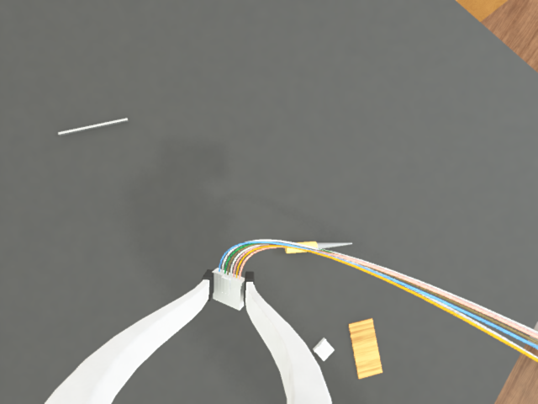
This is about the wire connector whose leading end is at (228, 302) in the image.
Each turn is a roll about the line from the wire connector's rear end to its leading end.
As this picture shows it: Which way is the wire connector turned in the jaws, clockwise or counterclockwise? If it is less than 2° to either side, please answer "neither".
clockwise
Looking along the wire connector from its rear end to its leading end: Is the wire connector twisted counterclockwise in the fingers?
no
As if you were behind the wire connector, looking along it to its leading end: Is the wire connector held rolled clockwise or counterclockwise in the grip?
clockwise
